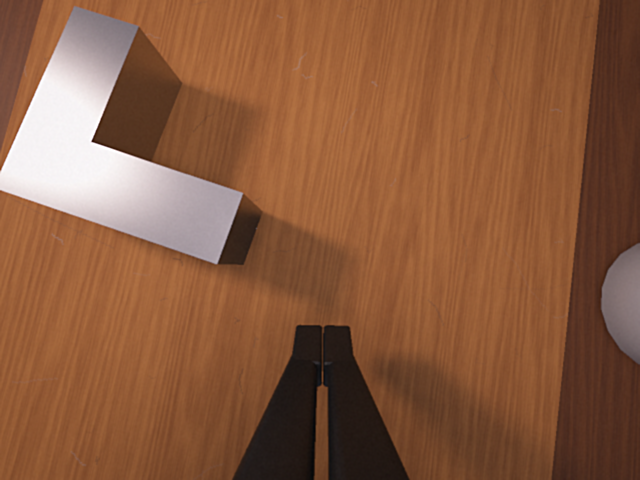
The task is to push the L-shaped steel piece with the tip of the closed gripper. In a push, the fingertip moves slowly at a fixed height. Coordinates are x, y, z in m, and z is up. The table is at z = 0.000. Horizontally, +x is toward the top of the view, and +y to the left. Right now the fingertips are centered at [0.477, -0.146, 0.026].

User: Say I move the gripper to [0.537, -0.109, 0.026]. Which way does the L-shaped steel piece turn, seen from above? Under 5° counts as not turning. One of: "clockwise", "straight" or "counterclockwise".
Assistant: counterclockwise

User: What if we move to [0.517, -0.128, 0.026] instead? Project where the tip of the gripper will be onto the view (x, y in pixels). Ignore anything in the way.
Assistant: [276, 230]
